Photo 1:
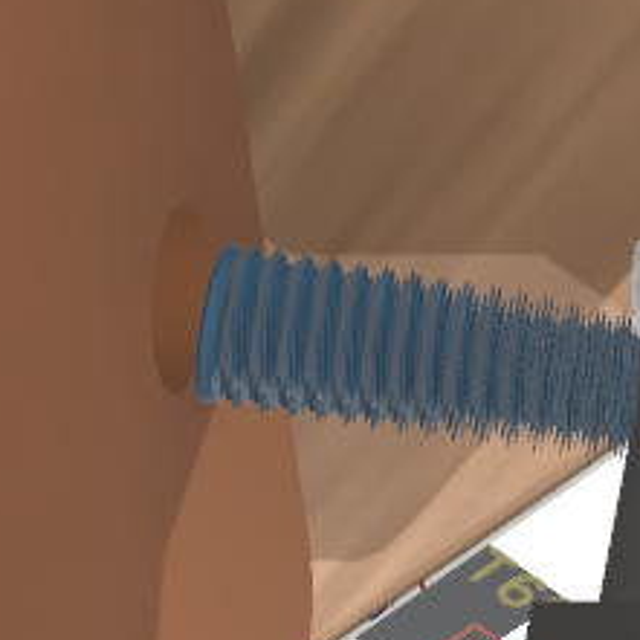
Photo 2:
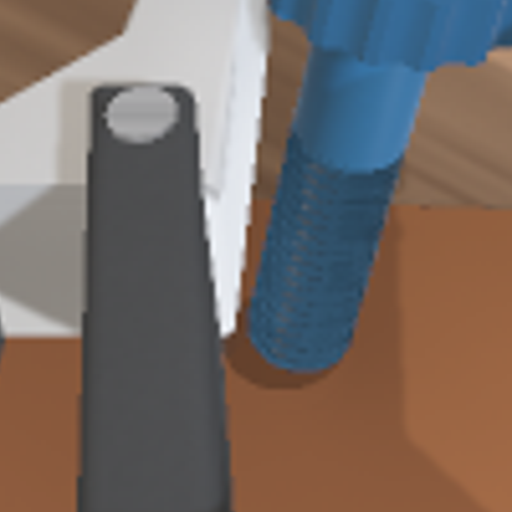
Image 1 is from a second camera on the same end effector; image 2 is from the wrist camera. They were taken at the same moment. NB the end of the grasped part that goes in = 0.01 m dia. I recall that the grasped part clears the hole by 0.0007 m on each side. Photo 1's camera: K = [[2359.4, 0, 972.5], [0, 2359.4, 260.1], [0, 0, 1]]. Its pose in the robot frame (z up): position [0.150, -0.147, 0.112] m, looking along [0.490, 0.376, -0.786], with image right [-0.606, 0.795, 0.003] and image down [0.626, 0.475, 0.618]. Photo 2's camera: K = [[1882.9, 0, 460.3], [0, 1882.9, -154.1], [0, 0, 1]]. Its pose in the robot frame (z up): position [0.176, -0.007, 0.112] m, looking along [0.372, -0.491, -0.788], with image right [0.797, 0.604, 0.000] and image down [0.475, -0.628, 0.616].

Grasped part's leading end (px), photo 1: (214, 322)
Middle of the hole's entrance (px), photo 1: (181, 297)
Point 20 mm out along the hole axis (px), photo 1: (522, 313)
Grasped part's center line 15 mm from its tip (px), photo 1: (468, 361)
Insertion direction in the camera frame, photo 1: [-1.00, -0.05, -0.04]
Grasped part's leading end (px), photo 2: (299, 329)
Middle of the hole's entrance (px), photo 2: (284, 337)
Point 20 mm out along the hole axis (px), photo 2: (285, 190)
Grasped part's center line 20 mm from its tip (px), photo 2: (337, 183)
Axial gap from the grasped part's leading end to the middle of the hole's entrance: 1.8 mm
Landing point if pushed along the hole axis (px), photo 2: (299, 342)
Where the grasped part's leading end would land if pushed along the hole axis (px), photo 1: (182, 320)
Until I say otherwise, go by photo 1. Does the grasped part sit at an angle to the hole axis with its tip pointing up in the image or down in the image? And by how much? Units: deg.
Up, 6 deg
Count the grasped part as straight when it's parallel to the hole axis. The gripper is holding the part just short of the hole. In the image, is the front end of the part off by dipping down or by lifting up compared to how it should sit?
up
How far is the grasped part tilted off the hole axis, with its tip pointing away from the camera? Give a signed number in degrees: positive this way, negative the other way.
-6
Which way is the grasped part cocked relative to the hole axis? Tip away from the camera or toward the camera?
Toward
